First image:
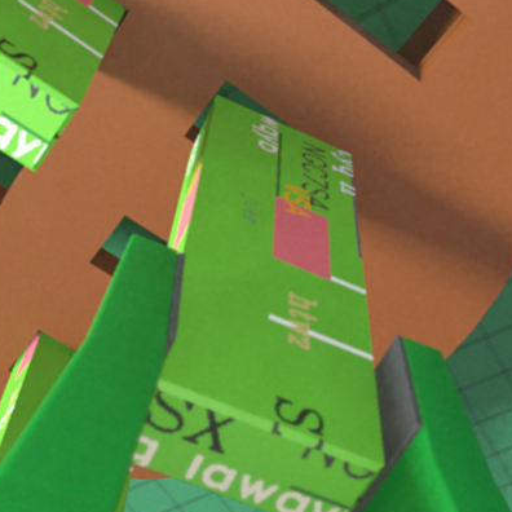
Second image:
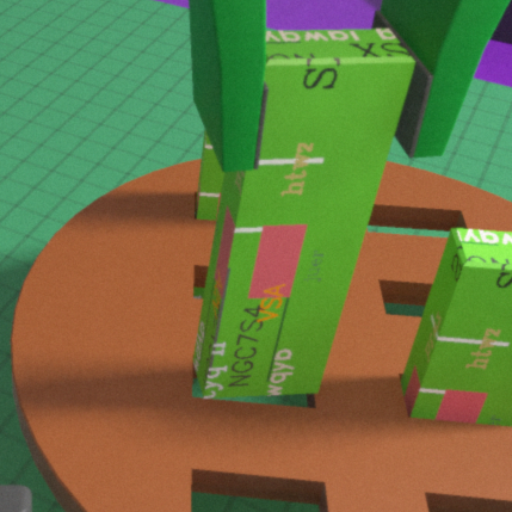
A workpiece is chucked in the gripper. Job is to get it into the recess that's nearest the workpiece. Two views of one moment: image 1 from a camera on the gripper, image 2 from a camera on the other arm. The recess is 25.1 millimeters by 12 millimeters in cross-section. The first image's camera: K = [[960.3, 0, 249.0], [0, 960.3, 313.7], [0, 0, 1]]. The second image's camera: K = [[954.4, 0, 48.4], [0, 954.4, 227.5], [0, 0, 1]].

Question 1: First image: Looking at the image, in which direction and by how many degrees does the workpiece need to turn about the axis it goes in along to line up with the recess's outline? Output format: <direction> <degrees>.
clockwise 12

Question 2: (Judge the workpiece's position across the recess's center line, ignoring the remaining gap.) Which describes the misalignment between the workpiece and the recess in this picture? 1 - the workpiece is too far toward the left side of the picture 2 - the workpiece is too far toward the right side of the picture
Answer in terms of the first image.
2

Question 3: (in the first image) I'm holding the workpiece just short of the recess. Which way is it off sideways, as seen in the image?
Right.

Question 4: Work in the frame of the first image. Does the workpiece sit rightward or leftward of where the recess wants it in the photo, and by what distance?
Rightward, 1 mm

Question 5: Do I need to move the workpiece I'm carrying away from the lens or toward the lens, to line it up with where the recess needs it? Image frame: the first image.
I need to move it away from the lens.
